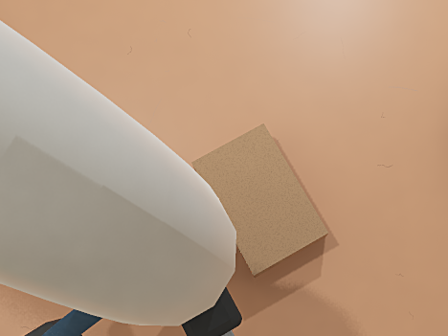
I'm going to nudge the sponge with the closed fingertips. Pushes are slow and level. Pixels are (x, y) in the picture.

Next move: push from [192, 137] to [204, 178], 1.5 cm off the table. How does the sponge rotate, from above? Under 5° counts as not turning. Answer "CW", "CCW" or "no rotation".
CCW
